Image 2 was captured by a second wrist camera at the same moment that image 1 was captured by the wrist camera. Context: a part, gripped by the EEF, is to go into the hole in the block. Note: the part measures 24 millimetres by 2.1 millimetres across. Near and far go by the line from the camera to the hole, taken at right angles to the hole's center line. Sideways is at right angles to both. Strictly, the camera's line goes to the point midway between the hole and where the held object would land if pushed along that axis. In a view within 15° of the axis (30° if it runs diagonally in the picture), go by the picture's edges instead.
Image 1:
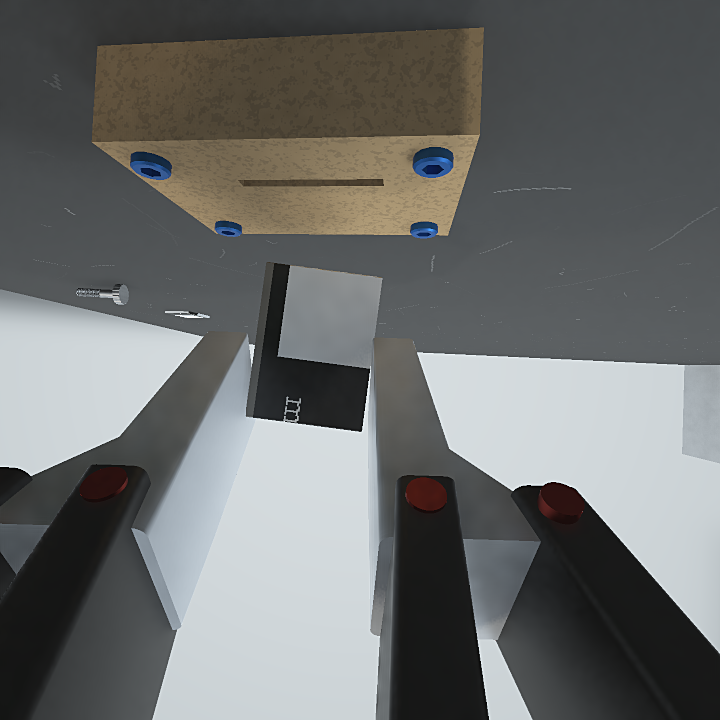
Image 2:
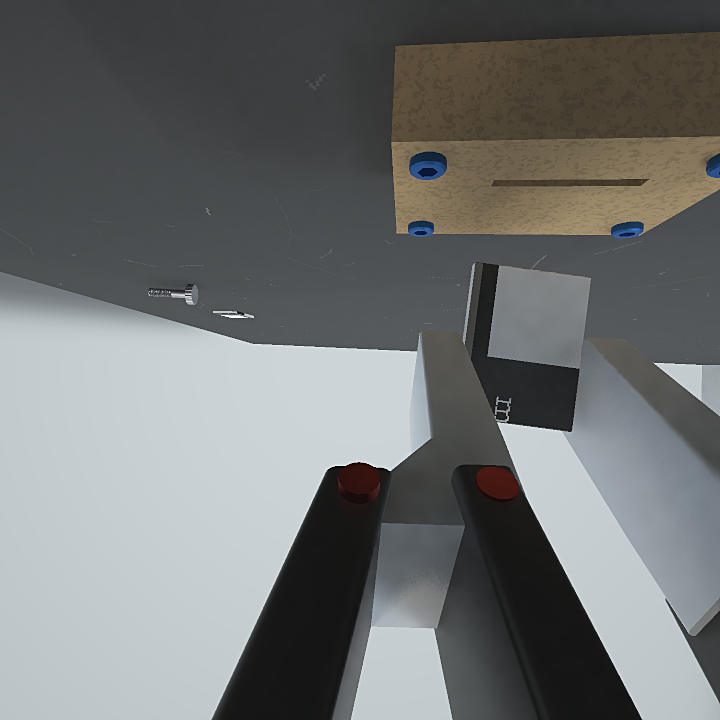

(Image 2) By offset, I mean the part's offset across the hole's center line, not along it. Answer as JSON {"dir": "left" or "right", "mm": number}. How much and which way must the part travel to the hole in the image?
{"dir": "right", "mm": 5.6}
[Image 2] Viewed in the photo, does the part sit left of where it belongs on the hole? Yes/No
Yes
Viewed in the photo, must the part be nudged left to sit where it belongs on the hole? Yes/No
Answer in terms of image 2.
No
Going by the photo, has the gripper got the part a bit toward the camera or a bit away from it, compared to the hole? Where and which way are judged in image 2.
A bit away from the camera, 15.9 mm.
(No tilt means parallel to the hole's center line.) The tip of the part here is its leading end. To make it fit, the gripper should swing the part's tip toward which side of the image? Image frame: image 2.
Left
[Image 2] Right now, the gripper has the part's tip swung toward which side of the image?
Right
